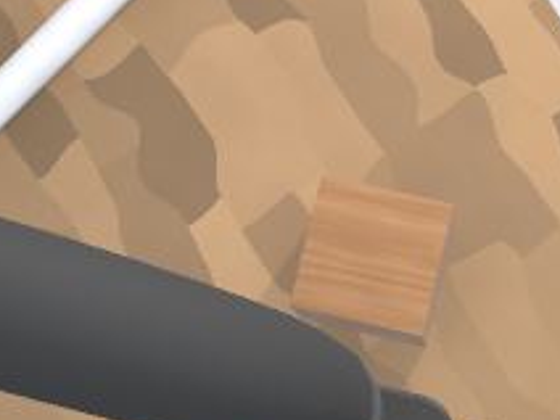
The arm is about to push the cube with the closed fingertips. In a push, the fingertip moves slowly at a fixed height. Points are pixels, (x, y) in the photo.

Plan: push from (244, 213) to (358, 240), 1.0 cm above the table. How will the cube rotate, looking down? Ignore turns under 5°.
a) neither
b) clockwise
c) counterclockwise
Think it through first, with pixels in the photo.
In the photo, it goes mostly right.
The center of mass is at (375, 263). Projected to the push's height, it's at (377, 268).
The push's line passes above the center of mass.
Pushing right, above the center of mass, turns it clockwise.
Answer: b
